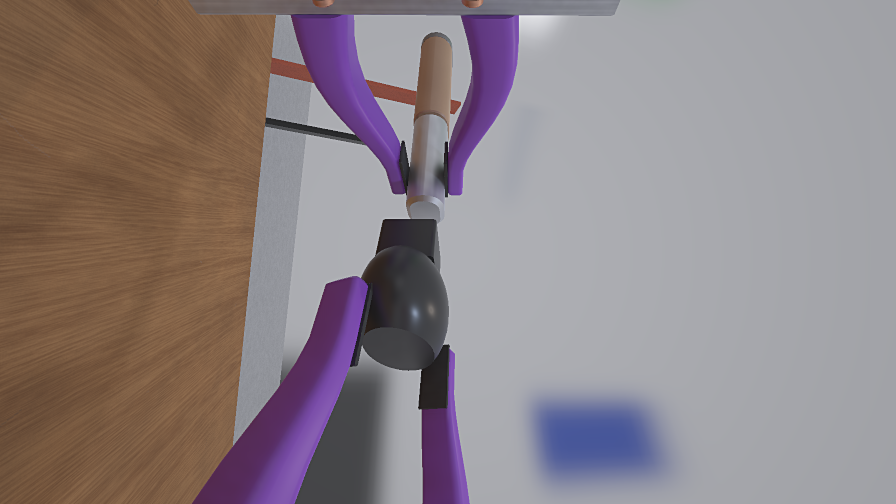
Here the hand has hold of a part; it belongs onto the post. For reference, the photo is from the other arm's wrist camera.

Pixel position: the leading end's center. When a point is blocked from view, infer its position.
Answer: (413, 241)

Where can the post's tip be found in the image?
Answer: (425, 214)

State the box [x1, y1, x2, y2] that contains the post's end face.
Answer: [409, 201, 440, 225]

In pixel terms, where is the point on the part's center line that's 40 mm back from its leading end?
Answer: (402, 329)

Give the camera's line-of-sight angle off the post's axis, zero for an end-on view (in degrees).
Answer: 59 degrees

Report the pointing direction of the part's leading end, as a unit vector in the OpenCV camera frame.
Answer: [0.04, -0.80, 0.60]

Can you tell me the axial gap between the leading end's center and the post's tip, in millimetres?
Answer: 15.1 mm

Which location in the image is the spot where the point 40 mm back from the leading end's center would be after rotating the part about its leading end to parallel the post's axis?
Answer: (405, 336)

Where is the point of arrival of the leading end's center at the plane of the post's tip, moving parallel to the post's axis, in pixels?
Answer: (416, 212)

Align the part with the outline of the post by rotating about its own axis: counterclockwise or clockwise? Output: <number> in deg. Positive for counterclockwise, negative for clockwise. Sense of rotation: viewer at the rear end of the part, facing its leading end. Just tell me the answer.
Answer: -2

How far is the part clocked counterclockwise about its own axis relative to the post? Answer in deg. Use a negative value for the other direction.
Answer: 2

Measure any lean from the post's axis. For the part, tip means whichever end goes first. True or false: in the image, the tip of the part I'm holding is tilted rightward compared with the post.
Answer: True

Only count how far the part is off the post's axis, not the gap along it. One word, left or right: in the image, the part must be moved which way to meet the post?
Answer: right

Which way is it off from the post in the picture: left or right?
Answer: Left

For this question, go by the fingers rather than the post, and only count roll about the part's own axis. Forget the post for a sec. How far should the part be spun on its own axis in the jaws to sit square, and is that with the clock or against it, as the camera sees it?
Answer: 23 degrees against the clock

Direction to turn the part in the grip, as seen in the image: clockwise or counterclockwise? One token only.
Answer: counterclockwise

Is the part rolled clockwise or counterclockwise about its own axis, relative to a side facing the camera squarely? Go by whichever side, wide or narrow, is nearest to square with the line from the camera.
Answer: counterclockwise

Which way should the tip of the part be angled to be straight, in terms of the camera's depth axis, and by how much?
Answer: Toward the camera, 12°

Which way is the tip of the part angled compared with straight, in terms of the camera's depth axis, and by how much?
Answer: Away from the camera, 12°

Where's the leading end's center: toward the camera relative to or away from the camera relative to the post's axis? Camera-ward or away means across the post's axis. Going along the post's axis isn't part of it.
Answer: toward

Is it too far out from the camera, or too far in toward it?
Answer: Too far in toward the camera, 1.3 mm.

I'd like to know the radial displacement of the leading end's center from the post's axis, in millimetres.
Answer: 4.3 mm
